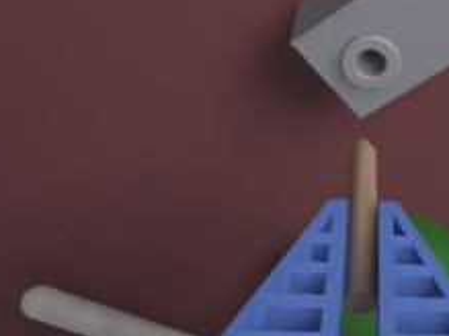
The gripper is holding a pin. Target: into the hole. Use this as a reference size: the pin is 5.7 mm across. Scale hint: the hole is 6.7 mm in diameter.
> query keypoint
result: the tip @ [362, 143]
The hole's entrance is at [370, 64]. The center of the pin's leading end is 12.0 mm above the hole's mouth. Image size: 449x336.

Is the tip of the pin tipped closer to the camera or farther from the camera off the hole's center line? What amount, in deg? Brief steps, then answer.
If it were straight, the pin would be seen about 38° from end-on
It's seen about 38° from end-on
Its back end leans 38 - 38 = 0°
So: 0 deg
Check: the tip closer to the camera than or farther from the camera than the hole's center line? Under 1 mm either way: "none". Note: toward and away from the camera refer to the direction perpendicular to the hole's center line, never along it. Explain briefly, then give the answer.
Tip at [362, 143], hole at [370, 64]
Gap along the axis ≈ 12.0 mm
Pushed straight in, it lands at [364, 112]
Its miss has a component of 47.9 px farther from the camera
Scale that way ≈ 3.77 px/mm
Offset = 47.9 / 3.77 = 12.7 mm
So: Farther
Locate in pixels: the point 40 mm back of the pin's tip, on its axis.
[361, 288]
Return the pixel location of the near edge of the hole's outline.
[371, 51]
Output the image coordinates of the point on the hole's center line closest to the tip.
[369, 94]
